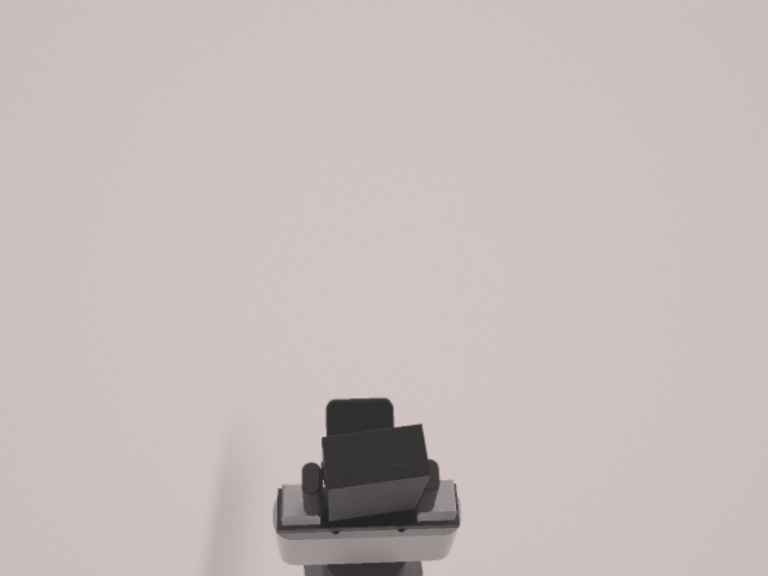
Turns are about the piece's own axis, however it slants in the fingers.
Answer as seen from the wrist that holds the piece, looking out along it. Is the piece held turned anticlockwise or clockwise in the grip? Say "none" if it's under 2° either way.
clockwise
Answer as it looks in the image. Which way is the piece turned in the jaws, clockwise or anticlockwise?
anticlockwise
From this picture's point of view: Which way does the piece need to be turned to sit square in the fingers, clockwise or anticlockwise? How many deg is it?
clockwise, 6.4°
